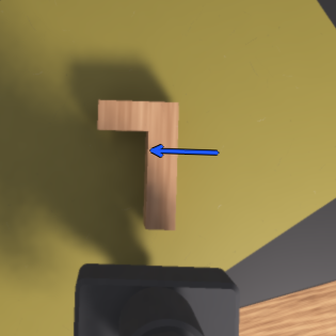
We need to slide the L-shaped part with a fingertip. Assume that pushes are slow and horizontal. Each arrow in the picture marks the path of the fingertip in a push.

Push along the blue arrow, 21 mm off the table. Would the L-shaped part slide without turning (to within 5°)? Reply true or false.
true
